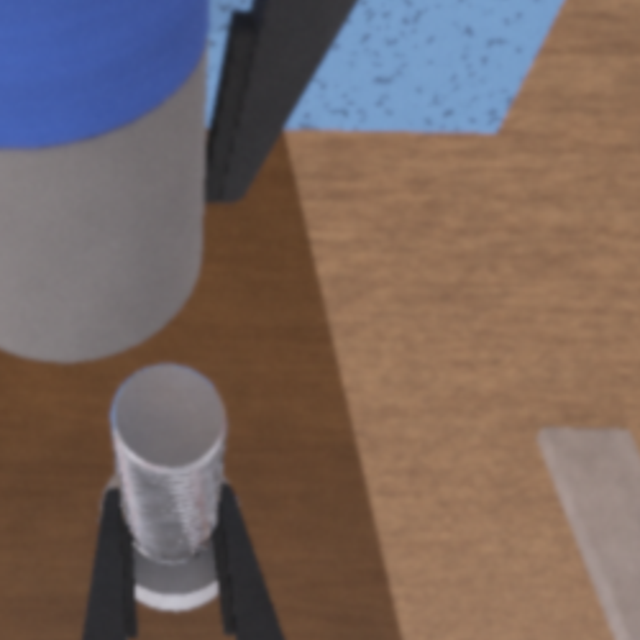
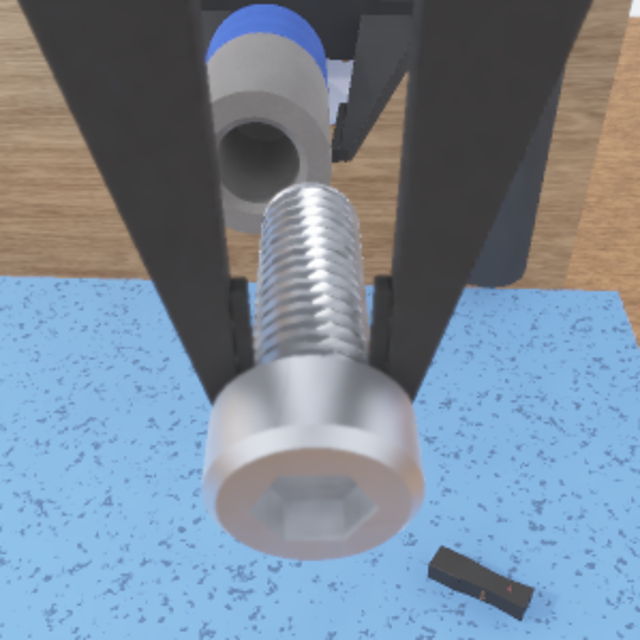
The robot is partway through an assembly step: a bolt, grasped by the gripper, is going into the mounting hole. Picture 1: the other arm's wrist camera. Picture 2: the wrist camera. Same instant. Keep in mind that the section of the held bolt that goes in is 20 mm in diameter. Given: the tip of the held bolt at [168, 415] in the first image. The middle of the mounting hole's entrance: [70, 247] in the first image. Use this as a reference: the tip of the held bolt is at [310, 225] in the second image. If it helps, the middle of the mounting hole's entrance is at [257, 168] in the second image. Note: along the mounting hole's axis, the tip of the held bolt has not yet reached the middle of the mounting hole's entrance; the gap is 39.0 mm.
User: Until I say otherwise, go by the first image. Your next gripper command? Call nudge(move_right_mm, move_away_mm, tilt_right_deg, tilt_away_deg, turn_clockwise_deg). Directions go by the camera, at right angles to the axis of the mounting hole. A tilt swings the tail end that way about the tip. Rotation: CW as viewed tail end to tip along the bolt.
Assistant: nudge(-12.8, 7.2, 0, -3, 0)
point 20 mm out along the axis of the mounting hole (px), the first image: [81, 323]
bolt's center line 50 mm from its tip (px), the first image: [169, 512]
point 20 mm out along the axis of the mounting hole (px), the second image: [253, 209]
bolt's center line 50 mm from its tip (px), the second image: [312, 408]
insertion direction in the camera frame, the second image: [-0.01, -0.72, 0.69]
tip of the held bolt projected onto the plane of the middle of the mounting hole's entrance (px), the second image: [309, 139]
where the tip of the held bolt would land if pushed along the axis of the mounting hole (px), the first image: [165, 282]
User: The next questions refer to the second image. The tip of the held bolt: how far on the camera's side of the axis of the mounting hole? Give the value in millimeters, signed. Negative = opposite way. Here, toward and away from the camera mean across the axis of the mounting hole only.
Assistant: +8
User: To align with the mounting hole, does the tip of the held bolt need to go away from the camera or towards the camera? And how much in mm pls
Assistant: away, 8 mm
